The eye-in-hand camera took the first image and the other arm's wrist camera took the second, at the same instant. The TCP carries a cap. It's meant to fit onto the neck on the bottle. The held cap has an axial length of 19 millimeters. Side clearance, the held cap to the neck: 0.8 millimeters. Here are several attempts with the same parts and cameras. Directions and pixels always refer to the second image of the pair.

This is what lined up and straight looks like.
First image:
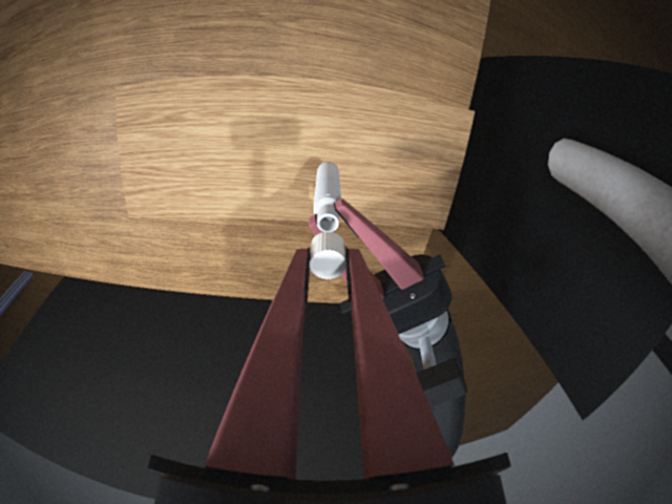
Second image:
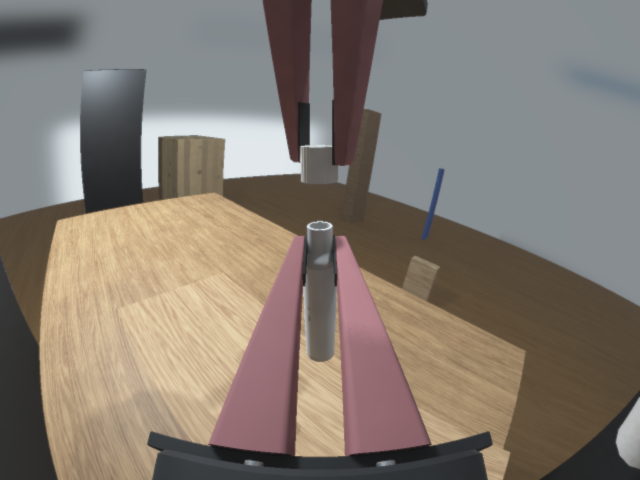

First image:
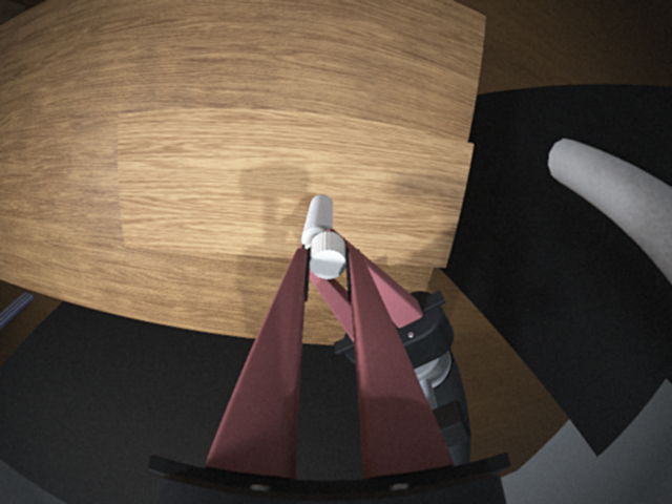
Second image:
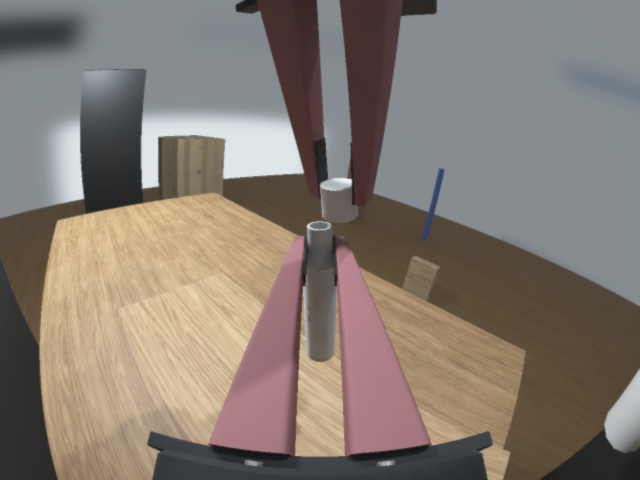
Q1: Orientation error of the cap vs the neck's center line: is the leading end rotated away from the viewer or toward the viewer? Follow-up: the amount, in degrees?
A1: away, 8°
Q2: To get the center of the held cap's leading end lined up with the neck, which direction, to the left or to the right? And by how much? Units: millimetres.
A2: left, 11.5 mm
